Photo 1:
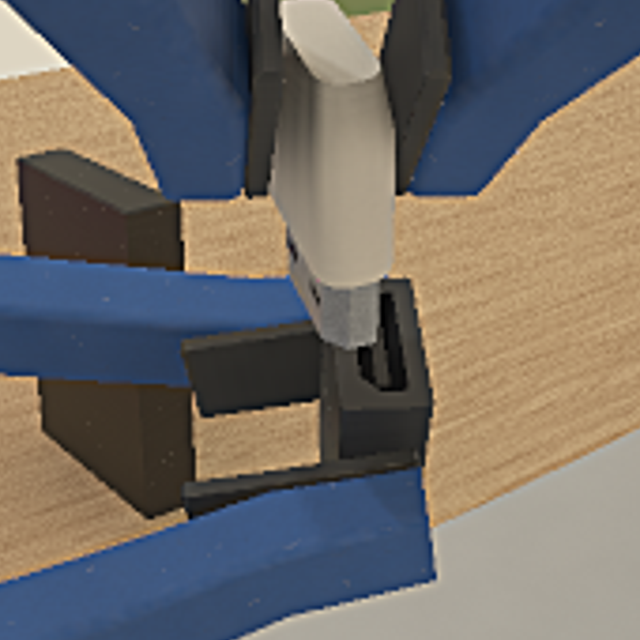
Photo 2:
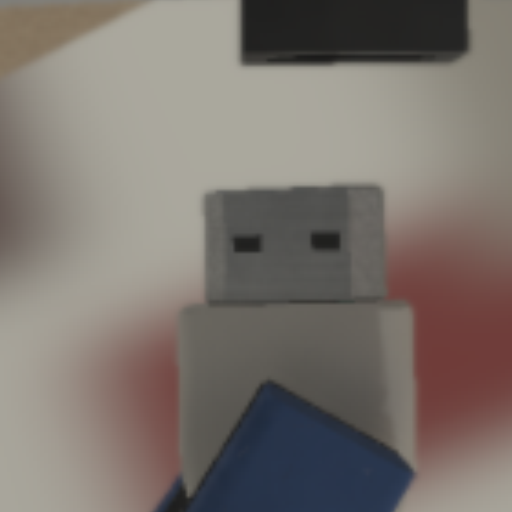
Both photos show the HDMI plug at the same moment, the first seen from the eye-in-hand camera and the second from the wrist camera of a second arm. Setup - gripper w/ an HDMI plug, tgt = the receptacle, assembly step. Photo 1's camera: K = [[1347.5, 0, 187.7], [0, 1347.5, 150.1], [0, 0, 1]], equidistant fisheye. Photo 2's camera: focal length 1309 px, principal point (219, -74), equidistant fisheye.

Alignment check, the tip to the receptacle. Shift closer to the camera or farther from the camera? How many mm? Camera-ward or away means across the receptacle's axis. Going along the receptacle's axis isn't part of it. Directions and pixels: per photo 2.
Farther, 6.6 mm

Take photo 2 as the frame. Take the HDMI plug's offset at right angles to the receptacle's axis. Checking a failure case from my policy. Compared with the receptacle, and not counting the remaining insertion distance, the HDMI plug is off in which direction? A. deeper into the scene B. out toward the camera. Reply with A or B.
B

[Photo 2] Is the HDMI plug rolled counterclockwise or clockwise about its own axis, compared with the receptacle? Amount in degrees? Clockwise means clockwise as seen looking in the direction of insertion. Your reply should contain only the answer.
Counterclockwise, 15°

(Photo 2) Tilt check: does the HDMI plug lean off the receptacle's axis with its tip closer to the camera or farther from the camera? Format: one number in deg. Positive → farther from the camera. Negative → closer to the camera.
+2

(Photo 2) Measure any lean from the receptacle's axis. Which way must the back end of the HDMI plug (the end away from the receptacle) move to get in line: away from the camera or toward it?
Away from the camera

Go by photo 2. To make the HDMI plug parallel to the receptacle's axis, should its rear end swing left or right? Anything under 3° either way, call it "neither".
neither

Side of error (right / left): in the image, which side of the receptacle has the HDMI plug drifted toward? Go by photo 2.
Left
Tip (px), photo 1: (327, 300)
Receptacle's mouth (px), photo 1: (378, 340)
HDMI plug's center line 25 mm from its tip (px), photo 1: (325, 74)
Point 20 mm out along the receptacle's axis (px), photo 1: (392, 187)
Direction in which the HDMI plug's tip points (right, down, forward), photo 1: [0.07, 0.81, 0.58]
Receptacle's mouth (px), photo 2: (351, 58)
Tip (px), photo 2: (291, 189)
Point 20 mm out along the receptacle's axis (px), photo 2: (353, 296)
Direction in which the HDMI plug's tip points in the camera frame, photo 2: [-0.02, -0.97, 0.26]
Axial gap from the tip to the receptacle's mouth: 11.0 mm
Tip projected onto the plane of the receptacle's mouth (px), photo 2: (290, 49)
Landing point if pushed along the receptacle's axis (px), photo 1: (322, 381)
